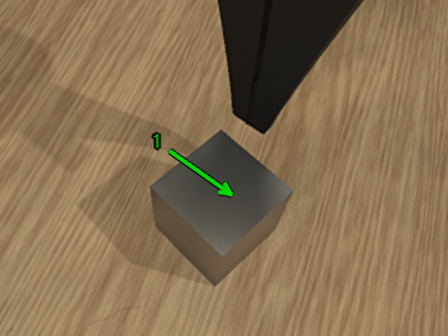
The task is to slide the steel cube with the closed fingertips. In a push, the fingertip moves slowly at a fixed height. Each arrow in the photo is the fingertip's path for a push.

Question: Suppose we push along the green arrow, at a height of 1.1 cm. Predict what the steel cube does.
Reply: It slides, and turns clockwise by about 40° (seen from above).
